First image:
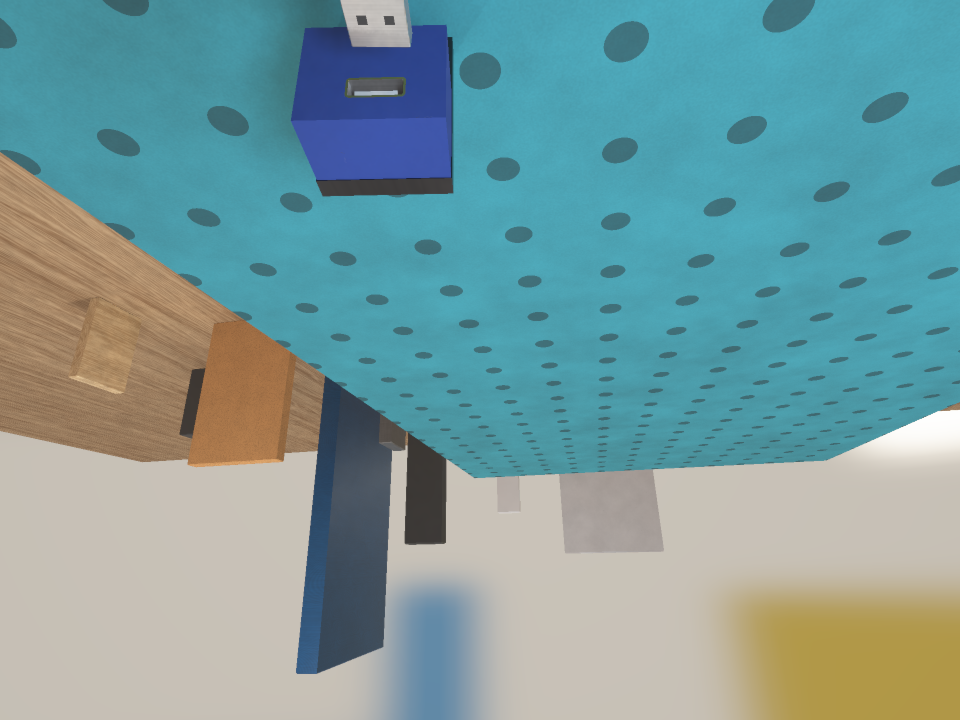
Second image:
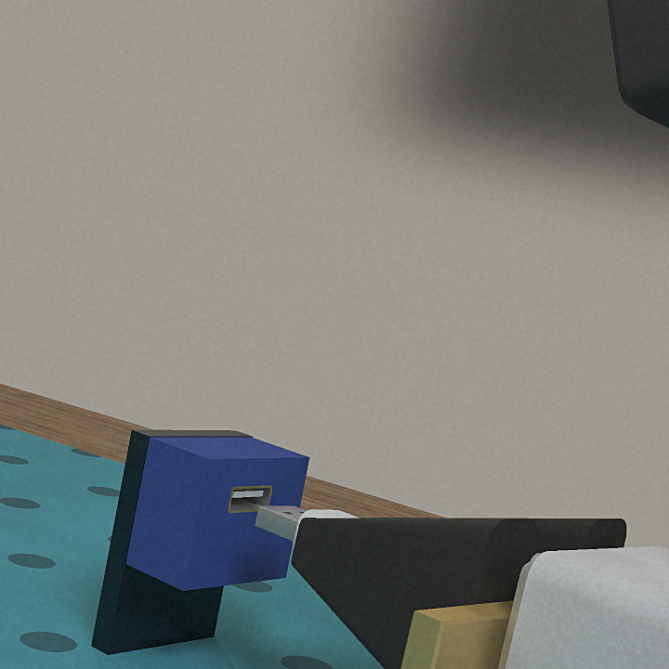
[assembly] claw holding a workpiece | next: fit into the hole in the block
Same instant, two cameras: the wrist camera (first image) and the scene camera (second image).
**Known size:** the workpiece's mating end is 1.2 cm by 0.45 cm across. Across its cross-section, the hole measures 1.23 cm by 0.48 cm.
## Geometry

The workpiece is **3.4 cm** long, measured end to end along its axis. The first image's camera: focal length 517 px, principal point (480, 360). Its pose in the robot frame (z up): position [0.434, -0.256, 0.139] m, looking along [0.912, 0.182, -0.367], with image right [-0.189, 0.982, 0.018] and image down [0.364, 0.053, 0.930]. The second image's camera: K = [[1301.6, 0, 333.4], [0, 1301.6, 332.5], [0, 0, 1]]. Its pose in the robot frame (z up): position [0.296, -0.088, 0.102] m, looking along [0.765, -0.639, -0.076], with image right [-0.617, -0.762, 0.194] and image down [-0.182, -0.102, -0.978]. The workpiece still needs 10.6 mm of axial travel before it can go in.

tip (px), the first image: (382, 40)
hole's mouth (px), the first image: (375, 87)
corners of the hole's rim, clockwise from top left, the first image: (348, 79), (403, 78), (402, 94), (346, 95)
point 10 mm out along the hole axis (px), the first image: (365, 45)
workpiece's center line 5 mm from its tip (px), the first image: (377, 15)
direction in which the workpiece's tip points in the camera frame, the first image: [0.01, 0.37, 0.93]
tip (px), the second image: (274, 515)
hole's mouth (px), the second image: (250, 499)
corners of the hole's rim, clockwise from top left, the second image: (233, 489), (270, 487), (266, 508), (229, 510)
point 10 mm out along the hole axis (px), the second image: (283, 511)
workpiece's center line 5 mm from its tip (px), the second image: (291, 522)
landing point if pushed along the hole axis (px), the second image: (239, 501)
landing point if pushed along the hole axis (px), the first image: (391, 85)
